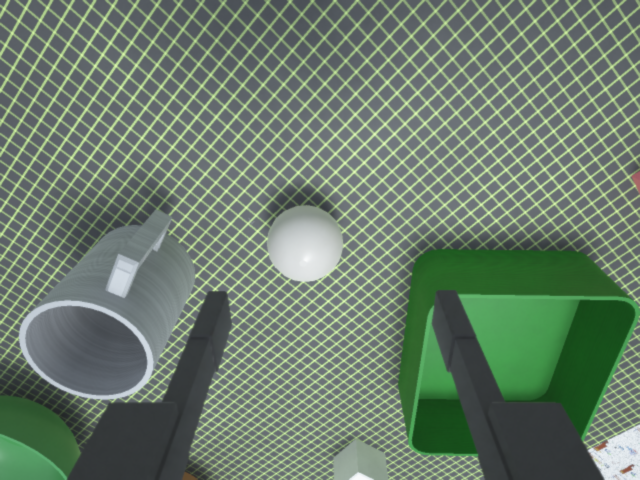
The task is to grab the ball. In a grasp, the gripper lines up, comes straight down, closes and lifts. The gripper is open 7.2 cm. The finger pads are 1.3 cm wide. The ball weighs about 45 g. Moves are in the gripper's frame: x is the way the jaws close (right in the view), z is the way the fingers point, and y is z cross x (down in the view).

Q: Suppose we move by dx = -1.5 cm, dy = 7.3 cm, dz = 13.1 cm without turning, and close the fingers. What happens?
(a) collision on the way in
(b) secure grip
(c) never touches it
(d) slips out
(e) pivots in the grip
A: d

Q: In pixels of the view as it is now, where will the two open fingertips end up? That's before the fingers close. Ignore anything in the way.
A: (258, 277) and (360, 276)

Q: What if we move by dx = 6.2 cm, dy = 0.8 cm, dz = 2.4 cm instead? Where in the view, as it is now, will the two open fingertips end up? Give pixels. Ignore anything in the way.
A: (393, 286) and (571, 285)

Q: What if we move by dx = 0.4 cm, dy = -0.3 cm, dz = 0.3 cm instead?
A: (242, 296) and (444, 295)

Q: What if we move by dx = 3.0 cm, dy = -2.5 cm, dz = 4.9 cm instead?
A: (316, 191) and (487, 189)

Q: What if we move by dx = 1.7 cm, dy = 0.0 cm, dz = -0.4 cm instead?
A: (277, 315) and (487, 314)
